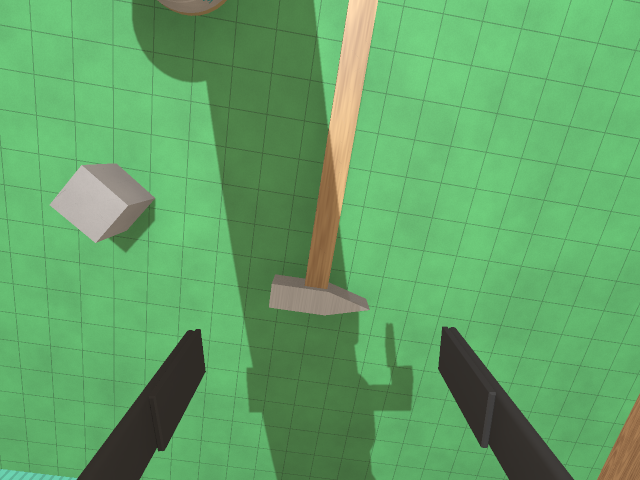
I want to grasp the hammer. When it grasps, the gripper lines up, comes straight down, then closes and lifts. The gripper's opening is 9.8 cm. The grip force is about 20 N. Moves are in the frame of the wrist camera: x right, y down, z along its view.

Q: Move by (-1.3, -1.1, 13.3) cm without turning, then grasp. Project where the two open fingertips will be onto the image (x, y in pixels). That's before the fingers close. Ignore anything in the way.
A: (245, 281) and (364, 280)

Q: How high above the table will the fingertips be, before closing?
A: 1.8 cm

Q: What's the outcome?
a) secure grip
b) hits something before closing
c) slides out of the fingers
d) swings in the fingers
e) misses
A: c

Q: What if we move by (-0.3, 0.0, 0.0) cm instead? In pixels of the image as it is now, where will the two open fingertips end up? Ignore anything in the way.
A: (197, 350) and (433, 347)

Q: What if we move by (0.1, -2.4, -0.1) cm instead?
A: (206, 293) and (443, 290)
